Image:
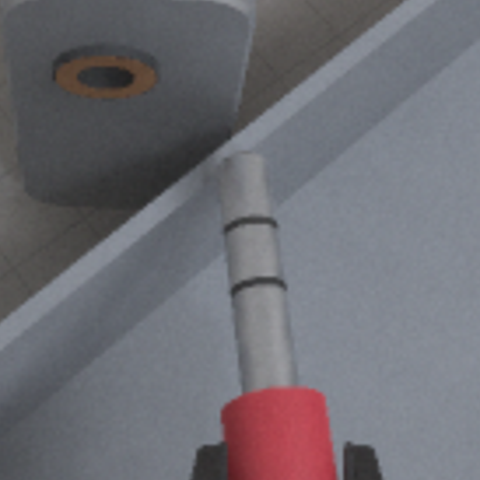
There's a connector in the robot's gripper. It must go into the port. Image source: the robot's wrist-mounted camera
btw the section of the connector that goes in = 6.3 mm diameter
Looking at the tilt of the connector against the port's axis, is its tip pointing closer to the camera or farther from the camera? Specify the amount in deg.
Farther, 8°
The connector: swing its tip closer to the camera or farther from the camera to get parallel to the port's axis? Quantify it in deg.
Closer, 8°
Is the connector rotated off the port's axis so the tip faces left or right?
Left
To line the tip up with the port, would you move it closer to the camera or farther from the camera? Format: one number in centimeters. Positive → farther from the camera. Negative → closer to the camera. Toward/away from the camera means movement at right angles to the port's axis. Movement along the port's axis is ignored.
-0.8
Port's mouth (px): (106, 77)
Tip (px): (241, 160)
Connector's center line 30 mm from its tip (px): (273, 406)
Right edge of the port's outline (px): (135, 77)
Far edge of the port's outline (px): (107, 89)
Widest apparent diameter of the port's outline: 59 px
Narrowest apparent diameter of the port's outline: 24 px
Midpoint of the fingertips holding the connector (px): (285, 466)
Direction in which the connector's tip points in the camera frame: [-0.12, -0.78, 0.61]
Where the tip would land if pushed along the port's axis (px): (240, 106)
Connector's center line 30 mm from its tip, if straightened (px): (245, 419)
